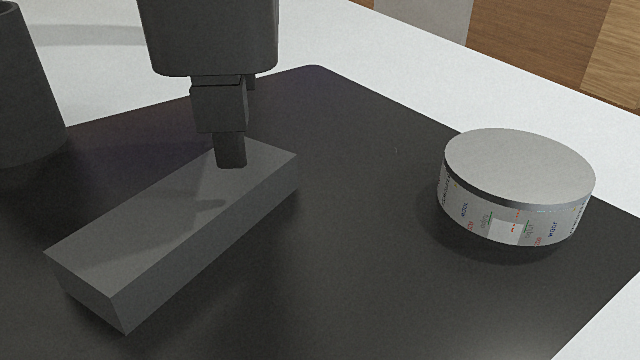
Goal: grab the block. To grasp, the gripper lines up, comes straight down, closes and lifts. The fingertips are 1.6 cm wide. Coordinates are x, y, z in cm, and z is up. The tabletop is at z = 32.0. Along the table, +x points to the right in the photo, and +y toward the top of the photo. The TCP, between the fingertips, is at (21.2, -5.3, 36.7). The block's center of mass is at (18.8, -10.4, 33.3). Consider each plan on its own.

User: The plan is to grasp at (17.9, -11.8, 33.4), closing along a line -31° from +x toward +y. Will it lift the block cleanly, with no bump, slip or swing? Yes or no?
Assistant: Yes

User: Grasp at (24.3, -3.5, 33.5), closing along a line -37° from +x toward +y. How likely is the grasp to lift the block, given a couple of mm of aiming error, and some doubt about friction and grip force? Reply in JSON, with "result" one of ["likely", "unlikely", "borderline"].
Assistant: {"result": "unlikely"}

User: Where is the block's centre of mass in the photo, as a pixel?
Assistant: (192, 213)

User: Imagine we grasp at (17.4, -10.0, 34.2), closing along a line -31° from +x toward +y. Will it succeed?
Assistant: Yes.

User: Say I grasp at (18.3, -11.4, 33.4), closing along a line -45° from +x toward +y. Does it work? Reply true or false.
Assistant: true

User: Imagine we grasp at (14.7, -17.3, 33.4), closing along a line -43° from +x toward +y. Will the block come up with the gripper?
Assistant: No
